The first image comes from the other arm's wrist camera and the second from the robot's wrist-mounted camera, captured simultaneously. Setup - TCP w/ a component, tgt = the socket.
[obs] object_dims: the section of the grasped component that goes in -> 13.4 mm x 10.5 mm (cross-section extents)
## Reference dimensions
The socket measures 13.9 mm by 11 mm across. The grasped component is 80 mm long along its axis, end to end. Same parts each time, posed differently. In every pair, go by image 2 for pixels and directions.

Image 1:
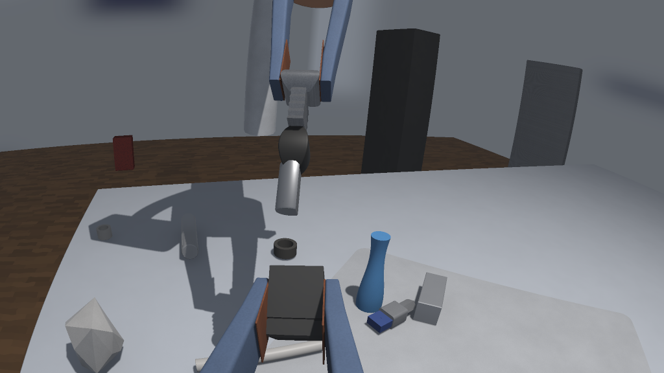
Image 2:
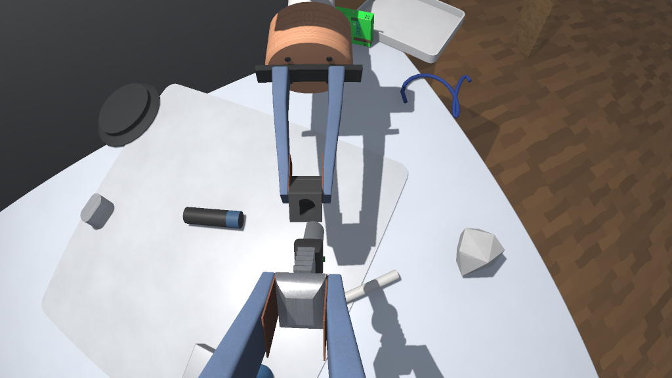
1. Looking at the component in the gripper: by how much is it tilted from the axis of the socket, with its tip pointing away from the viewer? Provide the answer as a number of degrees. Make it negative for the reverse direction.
7

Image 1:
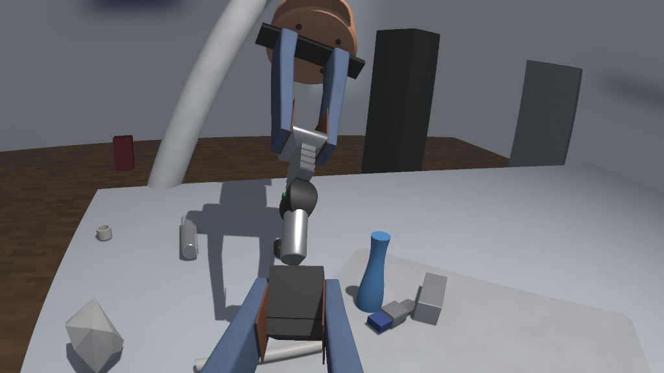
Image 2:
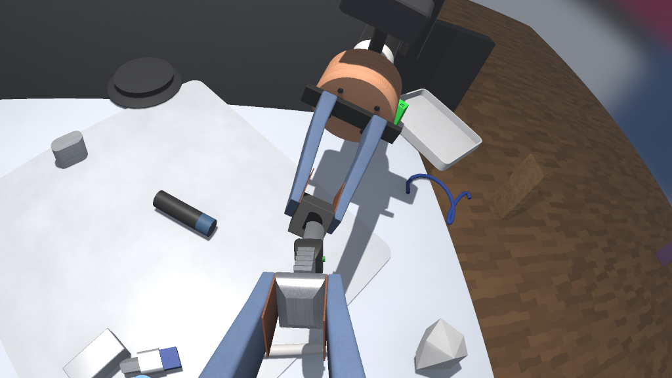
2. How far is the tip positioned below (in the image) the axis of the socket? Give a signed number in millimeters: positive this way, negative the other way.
4
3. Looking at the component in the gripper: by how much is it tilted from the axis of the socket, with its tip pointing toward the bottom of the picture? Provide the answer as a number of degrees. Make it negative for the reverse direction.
-9

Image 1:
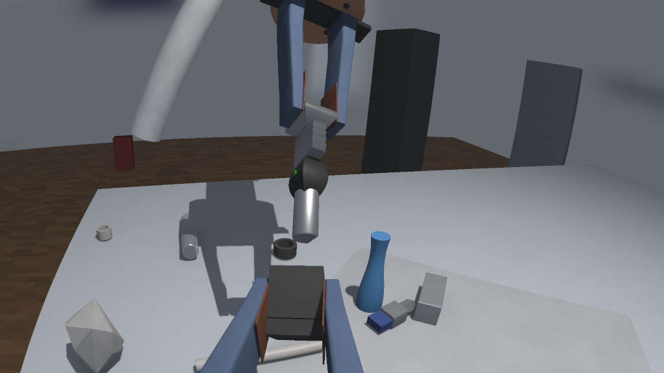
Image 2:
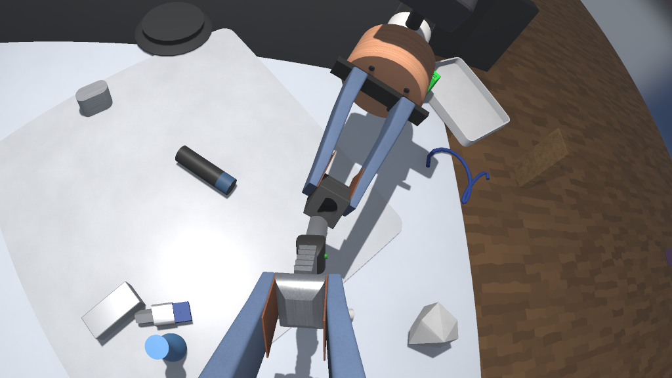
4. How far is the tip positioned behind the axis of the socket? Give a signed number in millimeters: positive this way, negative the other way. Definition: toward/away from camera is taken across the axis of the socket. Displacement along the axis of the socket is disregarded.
5
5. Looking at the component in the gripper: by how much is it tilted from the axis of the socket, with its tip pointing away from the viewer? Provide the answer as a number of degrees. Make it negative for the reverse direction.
-2

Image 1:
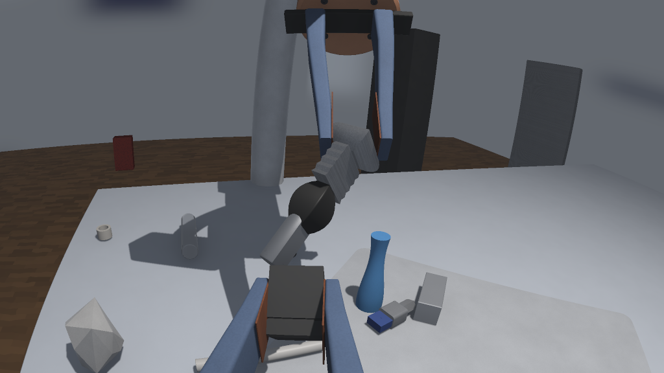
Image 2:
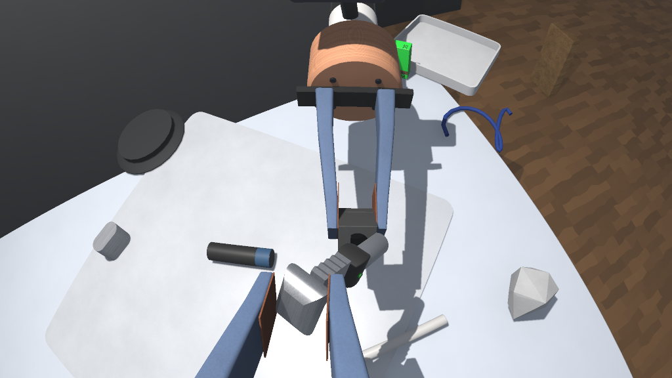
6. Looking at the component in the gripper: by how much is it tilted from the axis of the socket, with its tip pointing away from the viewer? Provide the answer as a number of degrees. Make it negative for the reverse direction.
9
